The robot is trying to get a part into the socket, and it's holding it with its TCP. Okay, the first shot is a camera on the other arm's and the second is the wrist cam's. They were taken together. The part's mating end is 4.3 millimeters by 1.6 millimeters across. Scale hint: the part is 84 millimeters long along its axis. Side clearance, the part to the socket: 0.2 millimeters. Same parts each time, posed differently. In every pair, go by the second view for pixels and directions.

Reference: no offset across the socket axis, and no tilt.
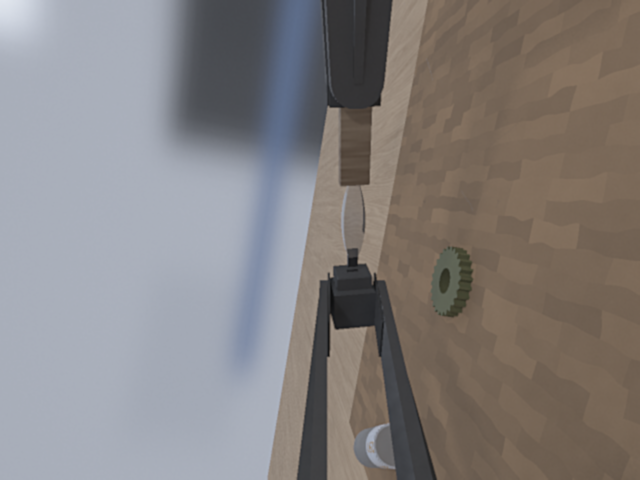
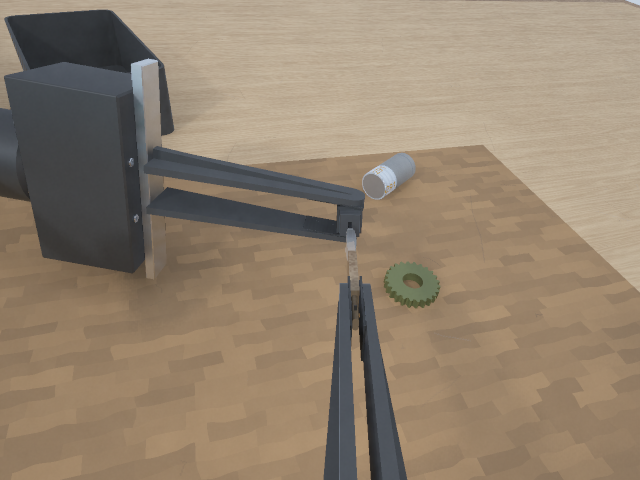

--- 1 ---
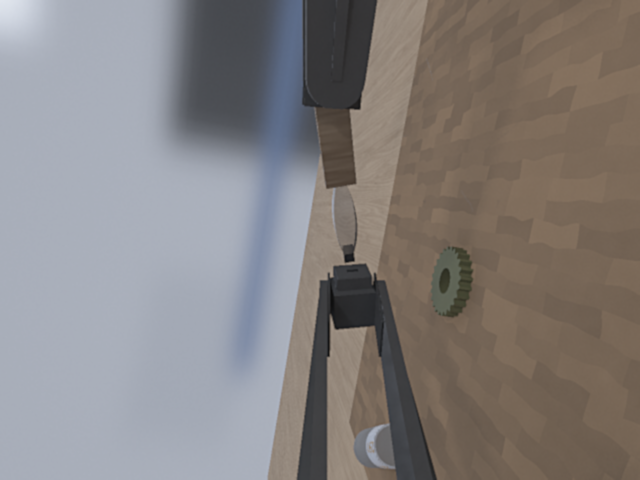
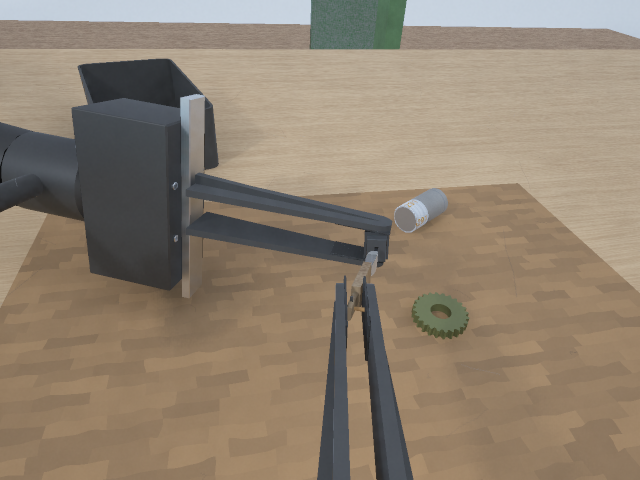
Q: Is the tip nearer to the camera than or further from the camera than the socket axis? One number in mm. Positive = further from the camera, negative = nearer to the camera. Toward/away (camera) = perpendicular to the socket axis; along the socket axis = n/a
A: -1.2

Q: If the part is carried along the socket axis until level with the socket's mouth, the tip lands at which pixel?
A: (376, 248)

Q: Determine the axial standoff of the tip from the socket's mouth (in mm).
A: 4.4

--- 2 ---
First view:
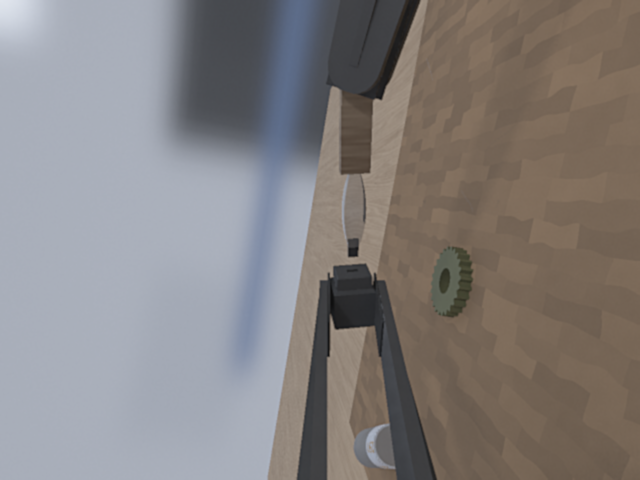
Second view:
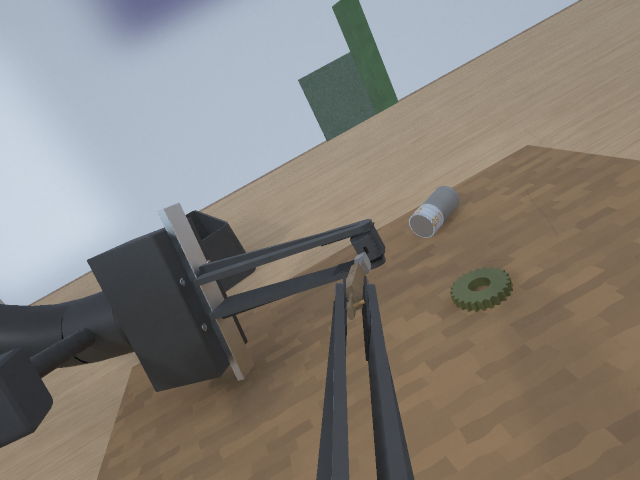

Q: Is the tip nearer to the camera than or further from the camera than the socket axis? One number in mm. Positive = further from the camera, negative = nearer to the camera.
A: 0.0

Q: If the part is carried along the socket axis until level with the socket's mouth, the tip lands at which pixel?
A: (366, 250)

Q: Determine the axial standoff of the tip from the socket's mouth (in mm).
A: 6.5

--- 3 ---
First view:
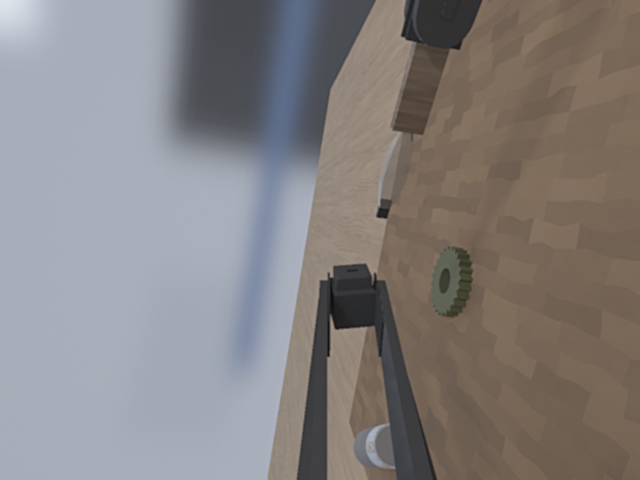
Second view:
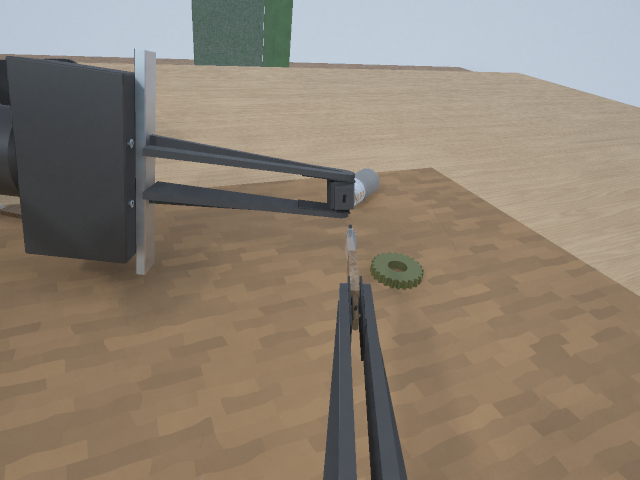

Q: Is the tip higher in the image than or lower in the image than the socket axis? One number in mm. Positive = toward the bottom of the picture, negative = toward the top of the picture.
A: 11.0

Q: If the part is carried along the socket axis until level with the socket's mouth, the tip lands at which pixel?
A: (342, 216)

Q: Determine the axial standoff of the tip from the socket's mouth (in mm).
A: 23.2

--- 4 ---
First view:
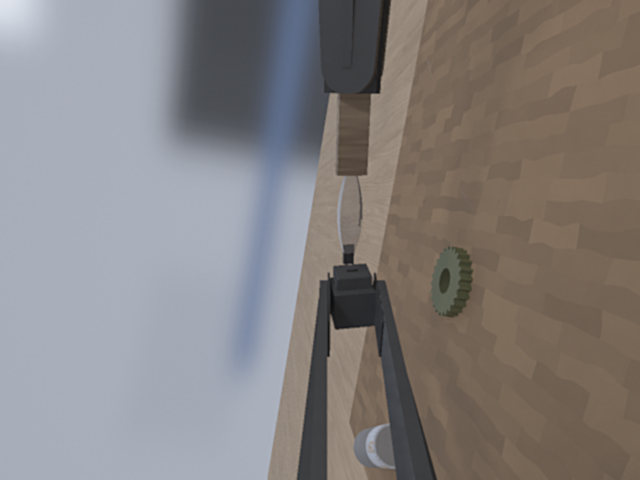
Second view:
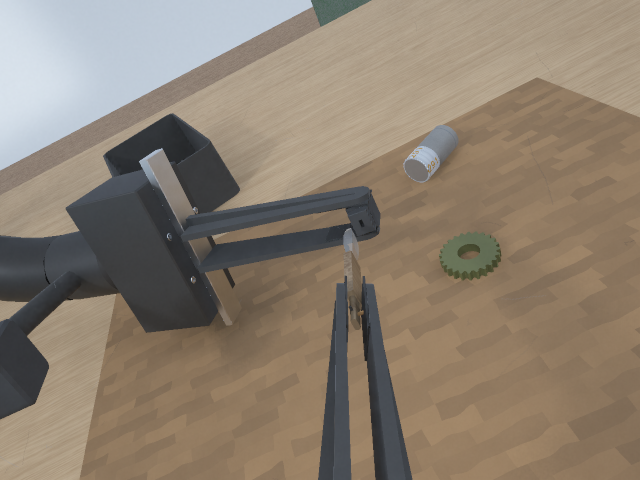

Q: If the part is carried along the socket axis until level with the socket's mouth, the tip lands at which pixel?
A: (351, 222)

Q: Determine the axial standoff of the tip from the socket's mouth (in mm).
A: 6.4
